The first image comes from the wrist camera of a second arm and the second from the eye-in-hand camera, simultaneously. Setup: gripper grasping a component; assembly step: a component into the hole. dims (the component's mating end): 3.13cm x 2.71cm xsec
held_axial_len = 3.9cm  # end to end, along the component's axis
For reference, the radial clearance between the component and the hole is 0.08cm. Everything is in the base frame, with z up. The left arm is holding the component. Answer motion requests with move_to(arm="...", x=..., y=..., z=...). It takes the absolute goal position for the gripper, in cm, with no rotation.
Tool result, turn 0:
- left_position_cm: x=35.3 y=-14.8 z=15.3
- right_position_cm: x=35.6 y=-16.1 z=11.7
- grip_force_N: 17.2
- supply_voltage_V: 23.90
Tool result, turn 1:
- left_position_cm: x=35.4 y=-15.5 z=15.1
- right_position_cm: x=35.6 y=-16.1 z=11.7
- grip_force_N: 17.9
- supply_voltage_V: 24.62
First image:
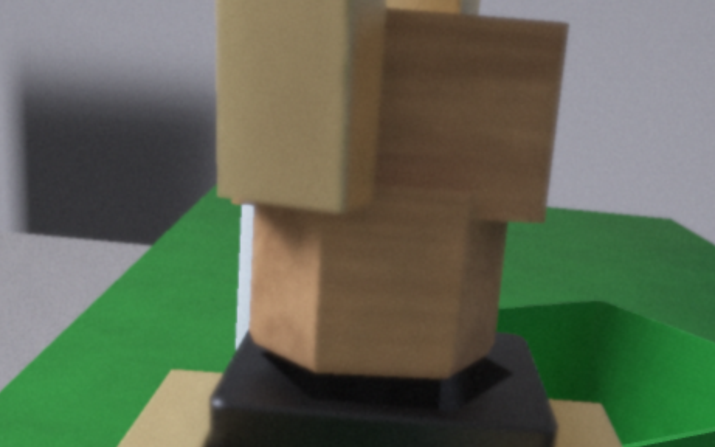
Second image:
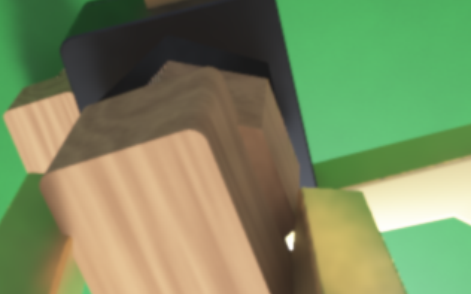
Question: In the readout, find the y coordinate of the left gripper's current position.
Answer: -15.5
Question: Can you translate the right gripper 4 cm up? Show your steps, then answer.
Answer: Now at x=35.6 y=-16.1 z=11.7
Move by x=0.0 y=0.0 z=4.0
x: 35.6 + 0.0 = 35.6
y: -16.1 + 0.0 = -16.1
z: 11.7 + 4.0 = 15.7
Answer: move_to(arm="right", x=35.6, y=-16.1, z=15.7)
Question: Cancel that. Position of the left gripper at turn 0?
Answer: x=35.3 y=-14.8 z=15.3
